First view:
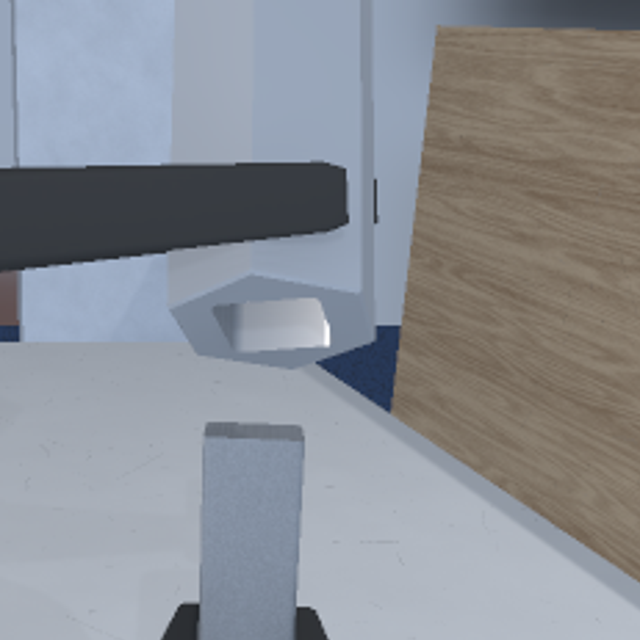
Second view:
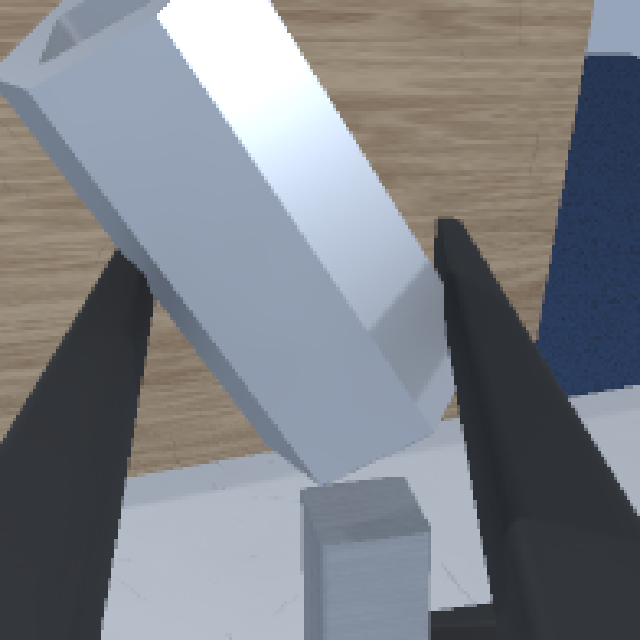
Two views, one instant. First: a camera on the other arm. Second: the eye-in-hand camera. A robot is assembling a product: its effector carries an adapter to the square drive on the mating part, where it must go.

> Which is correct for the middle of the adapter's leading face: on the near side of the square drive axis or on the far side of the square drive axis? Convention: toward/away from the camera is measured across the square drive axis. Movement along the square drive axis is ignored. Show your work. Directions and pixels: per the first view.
The first view: leading end at [274, 326], square drive at [254, 430]
The second view: leading end at [372, 397], square drive at [364, 509]
Let g be the gap along the axis, d the offset away from the first view's camera, and s the offset to the right in the first view
s ≈ 1.5 mm
In the first view it looks 9.6 mm out along the axis: 0.99 g + 0.16 d = 9.6
In the second view it looks 0.7 mm across the axis (right is positive): -0.97 d - 0.22 s = 0.7
Solving: g = 9.9 mm, d = -1.1 mm
Answer: Near side
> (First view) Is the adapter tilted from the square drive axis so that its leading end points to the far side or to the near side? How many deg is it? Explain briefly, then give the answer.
If it were straight, the adapter would be seen about 86° from end-on
It's seen about 116° from end-on
Its back end leans 116 - 86 = 30° to the far side, so its leading end points to the near side
Answer: Near side, 30 degrees
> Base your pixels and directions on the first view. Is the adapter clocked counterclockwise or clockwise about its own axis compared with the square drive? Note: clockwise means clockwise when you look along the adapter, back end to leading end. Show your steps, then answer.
Across its leading end, its midline runs from [182, 333] to [368, 318]
Matched to the square drive, that would run from [178, 324] to [368, 328]
So it's rolled about 13° clockwise
Answer: Clockwise
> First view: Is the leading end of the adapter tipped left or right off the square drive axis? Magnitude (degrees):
Right, 2 degrees
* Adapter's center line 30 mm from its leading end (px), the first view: [276, 39]
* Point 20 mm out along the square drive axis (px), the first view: [262, 210]
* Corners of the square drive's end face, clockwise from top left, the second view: [299, 488], [403, 475], [433, 531], [321, 546]
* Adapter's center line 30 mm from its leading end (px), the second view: [176, 111]
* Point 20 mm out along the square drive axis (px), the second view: [364, 295]
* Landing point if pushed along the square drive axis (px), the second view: [372, 499]
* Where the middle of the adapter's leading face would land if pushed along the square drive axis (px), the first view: [269, 433]
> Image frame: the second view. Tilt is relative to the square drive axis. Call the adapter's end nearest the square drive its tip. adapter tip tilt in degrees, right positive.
29
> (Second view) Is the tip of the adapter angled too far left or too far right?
Too far right
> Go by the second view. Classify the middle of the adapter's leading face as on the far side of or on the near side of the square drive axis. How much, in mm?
Far side, 1.7 mm
